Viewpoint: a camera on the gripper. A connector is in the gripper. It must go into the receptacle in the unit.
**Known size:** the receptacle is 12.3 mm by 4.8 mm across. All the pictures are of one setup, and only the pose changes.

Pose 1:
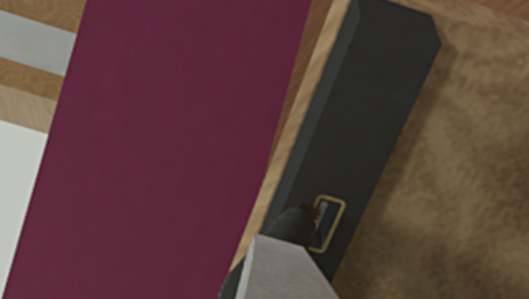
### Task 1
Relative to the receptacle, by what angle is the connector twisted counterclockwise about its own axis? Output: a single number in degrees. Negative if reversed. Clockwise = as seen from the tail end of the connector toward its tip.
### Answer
0

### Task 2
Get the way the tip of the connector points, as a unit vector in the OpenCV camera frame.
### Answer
[0.27, -0.34, 0.90]

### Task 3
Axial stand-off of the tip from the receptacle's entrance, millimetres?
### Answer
5 mm

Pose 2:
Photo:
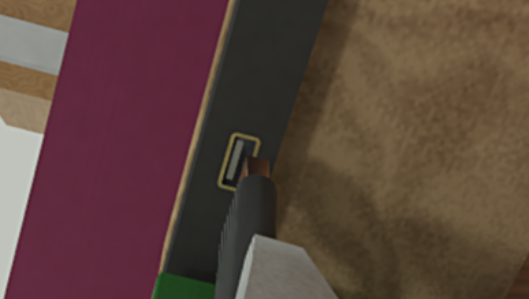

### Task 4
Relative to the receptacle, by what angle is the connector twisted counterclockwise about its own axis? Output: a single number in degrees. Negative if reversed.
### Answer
-1

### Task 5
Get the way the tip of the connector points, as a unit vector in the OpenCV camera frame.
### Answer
[0.01, -0.58, 0.82]

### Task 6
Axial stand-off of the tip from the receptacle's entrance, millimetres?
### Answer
13 mm

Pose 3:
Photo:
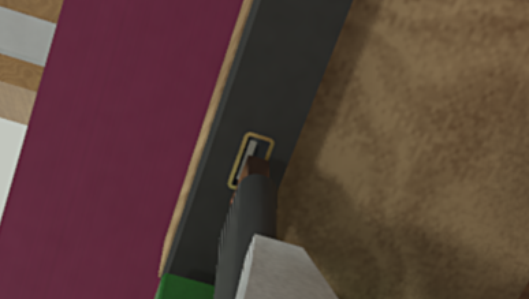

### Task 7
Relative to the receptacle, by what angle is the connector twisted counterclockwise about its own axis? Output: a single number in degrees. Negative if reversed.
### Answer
0

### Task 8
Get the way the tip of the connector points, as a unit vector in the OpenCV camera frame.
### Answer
[0.01, -0.58, 0.82]

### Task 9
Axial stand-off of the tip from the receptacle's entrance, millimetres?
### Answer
8 mm

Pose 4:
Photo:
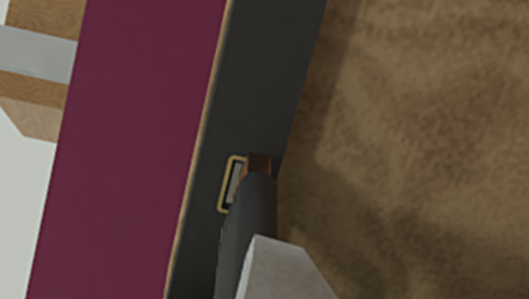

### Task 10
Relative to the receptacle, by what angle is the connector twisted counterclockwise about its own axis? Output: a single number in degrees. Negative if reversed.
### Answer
-5

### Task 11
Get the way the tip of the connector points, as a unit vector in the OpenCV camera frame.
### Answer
[0.02, -0.59, 0.80]

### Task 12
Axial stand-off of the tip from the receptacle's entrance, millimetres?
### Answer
4 mm

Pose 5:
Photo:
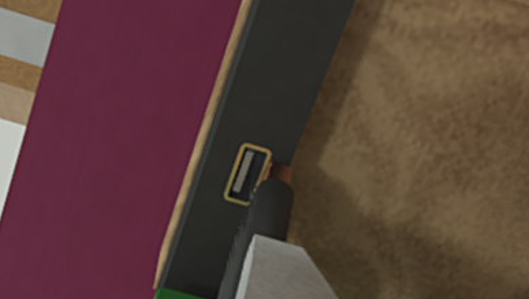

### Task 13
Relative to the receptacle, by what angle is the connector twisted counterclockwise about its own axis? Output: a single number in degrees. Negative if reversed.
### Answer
-3

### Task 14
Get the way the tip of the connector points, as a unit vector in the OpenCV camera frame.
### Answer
[0.12, -0.55, 0.83]

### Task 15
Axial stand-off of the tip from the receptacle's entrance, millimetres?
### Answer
2 mm
